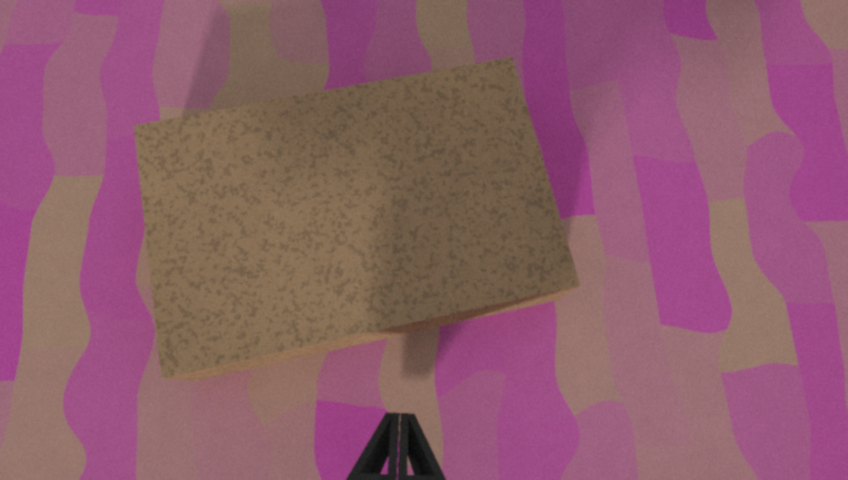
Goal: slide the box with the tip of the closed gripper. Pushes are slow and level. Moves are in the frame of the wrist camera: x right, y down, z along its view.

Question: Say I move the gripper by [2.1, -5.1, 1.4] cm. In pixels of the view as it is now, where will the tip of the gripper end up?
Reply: [472, 241]

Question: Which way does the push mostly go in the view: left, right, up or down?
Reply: up

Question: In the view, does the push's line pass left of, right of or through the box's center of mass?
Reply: Right of it

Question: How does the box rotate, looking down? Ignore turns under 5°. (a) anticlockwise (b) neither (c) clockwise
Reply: a
